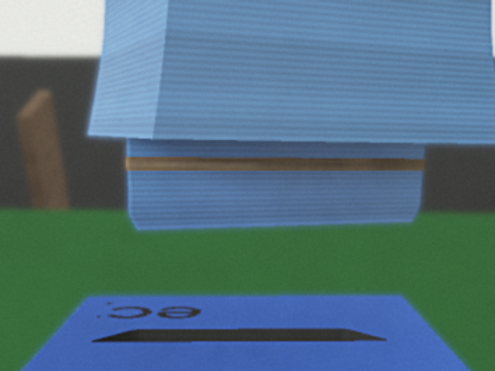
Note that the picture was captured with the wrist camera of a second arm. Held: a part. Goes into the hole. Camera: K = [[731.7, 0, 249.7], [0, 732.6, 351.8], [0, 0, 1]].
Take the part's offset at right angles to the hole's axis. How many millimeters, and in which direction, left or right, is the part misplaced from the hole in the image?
3.8 mm, right
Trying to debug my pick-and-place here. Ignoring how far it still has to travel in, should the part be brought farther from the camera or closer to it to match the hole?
Farther
